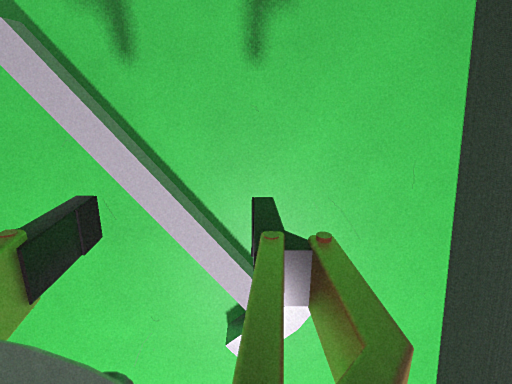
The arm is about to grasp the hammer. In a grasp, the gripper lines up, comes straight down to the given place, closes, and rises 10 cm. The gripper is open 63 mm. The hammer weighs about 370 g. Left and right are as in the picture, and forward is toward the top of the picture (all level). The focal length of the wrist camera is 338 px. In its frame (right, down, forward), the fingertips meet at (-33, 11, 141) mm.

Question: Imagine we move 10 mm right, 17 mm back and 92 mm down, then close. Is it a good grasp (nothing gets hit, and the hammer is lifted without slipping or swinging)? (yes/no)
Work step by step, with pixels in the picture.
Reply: Open fingertips: (175, 188) and (267, 189)
Their height above the table: 10 mm
Way in: a finger hits the hammer at (173, 204).
Answer: no

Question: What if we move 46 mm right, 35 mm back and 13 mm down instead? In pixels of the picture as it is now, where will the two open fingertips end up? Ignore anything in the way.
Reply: (217, 273) and (347, 273)

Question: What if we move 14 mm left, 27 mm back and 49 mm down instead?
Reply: (119, 228) and (228, 228)
